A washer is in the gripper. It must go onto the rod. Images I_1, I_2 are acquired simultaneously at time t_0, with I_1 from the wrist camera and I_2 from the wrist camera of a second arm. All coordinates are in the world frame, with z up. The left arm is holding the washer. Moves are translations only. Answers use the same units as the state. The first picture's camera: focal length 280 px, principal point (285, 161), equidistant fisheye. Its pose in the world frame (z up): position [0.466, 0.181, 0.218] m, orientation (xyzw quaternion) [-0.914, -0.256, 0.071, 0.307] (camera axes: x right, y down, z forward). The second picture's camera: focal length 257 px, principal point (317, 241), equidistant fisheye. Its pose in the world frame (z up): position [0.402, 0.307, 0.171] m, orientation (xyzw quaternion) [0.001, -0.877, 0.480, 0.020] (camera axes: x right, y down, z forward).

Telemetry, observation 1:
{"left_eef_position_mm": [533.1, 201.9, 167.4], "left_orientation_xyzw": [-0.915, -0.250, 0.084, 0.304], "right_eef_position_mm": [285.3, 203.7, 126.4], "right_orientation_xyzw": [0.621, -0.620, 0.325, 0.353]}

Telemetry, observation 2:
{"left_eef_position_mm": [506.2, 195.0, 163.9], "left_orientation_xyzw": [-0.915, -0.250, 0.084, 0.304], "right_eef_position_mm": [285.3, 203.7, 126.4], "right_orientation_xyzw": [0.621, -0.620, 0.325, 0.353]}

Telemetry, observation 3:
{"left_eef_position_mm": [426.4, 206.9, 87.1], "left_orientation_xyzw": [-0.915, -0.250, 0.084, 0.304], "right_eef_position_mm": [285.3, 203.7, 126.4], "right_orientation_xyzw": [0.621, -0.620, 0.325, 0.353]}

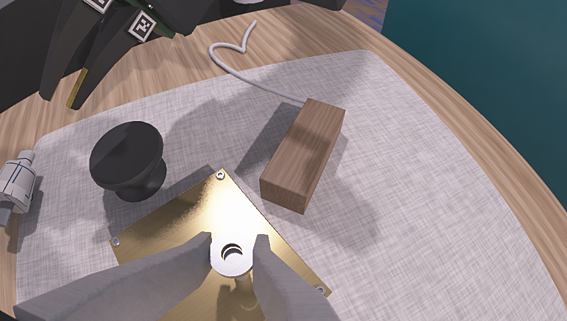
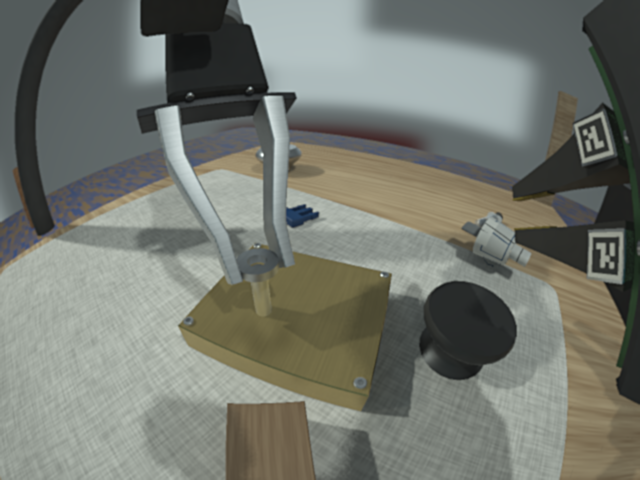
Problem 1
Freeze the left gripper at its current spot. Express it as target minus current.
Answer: [0.0, 0.0, 0.0]
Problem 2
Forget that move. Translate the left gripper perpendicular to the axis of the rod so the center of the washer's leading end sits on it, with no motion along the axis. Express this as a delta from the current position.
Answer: [0.1, 0.0, 0.0]
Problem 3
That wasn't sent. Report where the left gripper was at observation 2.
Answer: [506.2, 195.0, 163.9]
